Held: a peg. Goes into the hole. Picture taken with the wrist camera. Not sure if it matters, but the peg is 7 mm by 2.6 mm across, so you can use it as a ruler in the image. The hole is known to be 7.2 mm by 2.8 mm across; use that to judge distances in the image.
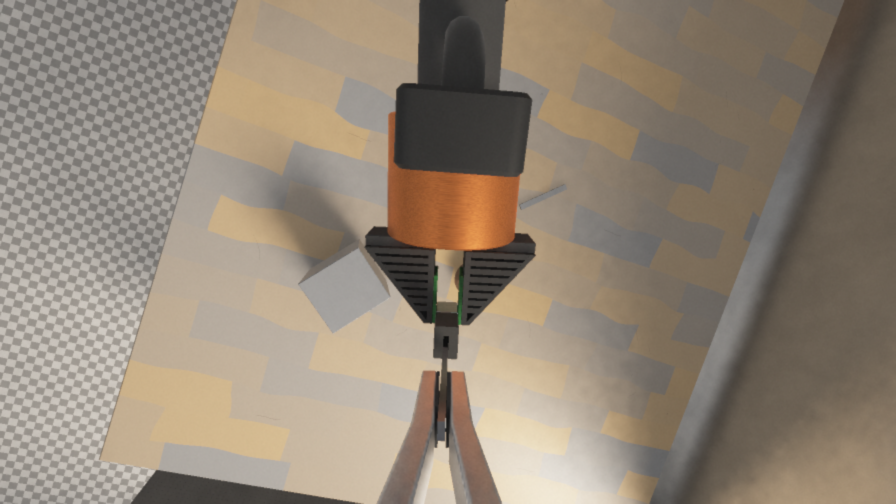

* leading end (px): (445, 354)
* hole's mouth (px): (445, 342)
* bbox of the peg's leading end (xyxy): [442, 347, 448, 360]
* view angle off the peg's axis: 22°
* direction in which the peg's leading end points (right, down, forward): [0.01, -0.14, 0.99]
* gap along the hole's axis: 2.7 mm
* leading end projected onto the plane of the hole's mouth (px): (445, 351)
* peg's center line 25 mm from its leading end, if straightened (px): (444, 376)
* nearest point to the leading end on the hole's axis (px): (445, 345)

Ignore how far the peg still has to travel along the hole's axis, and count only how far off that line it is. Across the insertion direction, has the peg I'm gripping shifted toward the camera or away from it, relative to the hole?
It has shifted away from the camera.

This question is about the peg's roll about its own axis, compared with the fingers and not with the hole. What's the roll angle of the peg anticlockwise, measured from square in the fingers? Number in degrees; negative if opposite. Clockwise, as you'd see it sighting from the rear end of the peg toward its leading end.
0

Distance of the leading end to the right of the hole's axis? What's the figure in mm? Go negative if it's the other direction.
-0.2
